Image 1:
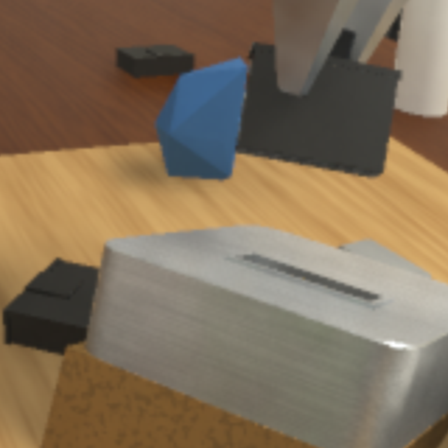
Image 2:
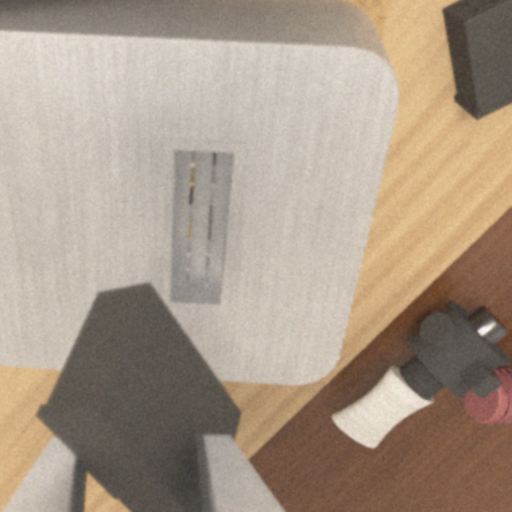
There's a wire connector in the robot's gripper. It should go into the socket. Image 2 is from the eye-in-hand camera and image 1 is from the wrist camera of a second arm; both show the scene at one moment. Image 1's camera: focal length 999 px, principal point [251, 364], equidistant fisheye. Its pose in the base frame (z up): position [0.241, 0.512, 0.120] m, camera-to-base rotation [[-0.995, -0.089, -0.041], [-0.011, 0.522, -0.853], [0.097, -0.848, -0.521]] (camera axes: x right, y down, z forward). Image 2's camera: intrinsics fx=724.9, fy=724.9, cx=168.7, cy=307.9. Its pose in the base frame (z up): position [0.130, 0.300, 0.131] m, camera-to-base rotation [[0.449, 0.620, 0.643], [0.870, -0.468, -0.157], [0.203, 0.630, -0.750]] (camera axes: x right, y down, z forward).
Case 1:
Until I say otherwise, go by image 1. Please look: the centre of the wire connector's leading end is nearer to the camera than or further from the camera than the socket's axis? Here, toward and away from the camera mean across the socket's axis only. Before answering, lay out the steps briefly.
Image 1: leading end at [308, 162], socket at [309, 276]
Image 2: leading end at [174, 354], socket at [199, 233]
Let g be the gap along the axis, d the offset away from image 1's camera, and s the offset to the right in image 1
s ≈ -7.1 mm
In image 1 it looks 27.6 mm out along the axis: 0.98 g + 0.19 d = 27.6
In image 2 it looks -2.9 mm across the axis (right is positive): -0.92 d - 0.38 s = -2.9
Solving: g = 27.0 mm, d = 6.1 mm
=> further
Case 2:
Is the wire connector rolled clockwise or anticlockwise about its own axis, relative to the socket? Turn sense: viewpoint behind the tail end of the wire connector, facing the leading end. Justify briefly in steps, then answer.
Across its leading end, its midline runs from [236, 149] to [379, 176]
Matched to the socket, that would run from [242, 156] to [377, 170]
So it's rolled about 29° anticlockwise
=> anticlockwise
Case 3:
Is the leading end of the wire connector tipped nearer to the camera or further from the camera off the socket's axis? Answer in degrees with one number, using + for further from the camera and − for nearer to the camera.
-14
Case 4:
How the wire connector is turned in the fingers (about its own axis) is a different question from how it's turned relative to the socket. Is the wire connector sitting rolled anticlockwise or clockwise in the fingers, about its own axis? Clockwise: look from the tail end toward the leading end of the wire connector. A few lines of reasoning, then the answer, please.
Across its leading end, its midline runs from [236, 149] to [379, 176]
Square in the fingers, that would run from [243, 157] to [376, 169]
So it's rolled about 31° anticlockwise
=> anticlockwise
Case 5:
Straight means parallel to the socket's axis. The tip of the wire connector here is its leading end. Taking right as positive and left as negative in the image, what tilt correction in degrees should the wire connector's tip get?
-4°
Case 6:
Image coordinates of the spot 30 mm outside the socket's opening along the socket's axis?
[338, 159]
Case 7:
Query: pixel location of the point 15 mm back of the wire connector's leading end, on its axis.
[317, 105]
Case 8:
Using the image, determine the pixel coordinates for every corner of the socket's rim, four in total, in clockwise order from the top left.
[235, 256], [254, 253], [384, 296], [369, 301]
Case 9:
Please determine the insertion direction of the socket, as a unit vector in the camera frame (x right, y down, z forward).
[-0.23, 0.93, 0.29]
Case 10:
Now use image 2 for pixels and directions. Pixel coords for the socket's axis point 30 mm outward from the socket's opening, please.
[192, 330]
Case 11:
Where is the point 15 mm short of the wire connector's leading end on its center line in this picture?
[151, 421]
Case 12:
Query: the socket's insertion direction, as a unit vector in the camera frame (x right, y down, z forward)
[0.07, -0.64, 0.77]
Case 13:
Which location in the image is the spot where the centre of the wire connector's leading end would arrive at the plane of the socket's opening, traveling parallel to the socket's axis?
[183, 267]
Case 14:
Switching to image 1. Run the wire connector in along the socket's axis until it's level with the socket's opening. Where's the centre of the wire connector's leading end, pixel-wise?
[283, 265]
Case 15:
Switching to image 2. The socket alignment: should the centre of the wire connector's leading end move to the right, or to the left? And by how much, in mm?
2.8 mm right
